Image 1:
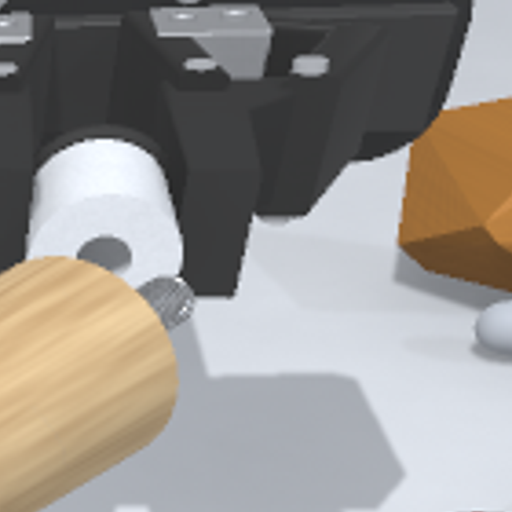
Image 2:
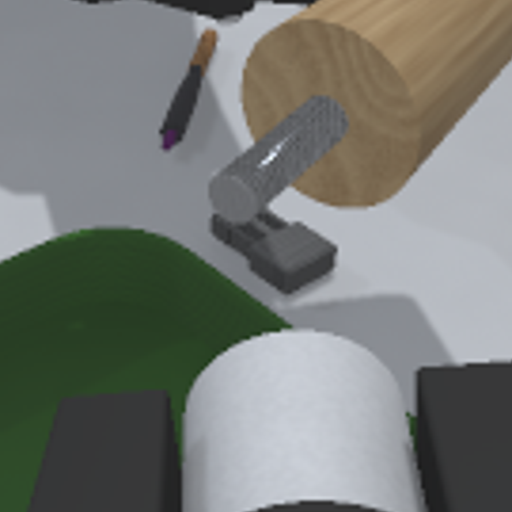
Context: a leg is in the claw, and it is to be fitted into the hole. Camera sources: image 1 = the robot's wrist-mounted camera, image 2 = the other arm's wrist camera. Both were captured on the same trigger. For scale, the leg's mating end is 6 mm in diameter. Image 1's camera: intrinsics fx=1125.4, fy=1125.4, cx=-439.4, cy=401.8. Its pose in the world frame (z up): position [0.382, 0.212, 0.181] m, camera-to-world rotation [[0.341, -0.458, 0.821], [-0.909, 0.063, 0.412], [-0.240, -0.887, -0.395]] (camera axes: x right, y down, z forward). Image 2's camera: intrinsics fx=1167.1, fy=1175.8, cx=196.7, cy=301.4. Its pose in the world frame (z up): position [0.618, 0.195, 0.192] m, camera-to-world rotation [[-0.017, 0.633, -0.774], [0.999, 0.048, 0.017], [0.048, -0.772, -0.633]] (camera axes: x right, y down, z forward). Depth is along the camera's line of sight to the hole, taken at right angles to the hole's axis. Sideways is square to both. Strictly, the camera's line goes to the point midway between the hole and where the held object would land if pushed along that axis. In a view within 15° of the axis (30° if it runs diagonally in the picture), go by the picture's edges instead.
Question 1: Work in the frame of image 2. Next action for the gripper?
Tilt the leg's tail end 35 degrees left and 3 degrees away from the camera, pivoting on its tip. Shift the leg 4.9 mm right and 7.7 mm away from the camera. Then push it straight in.
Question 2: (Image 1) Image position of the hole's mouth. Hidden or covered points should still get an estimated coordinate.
x=103, y=259
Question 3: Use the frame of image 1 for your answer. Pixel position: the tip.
x=170, y=298
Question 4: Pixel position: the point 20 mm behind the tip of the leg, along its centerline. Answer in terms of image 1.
x=67, y=361
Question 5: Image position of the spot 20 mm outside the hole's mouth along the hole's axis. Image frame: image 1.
x=113, y=330
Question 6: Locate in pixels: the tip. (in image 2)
x=230, y=200
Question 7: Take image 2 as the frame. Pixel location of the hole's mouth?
x=294, y=420
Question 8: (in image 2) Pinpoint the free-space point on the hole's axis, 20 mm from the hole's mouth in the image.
x=283, y=293
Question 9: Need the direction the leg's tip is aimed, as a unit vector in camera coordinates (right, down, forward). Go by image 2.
[-0.58, 0.53, -0.62]
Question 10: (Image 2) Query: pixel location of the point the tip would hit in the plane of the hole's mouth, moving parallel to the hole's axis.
x=233, y=352
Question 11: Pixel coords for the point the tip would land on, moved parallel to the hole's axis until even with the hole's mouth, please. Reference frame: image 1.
x=149, y=206
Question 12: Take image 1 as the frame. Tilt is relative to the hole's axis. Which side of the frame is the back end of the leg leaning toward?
Left
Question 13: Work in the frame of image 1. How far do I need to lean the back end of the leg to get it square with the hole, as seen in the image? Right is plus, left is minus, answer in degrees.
33°
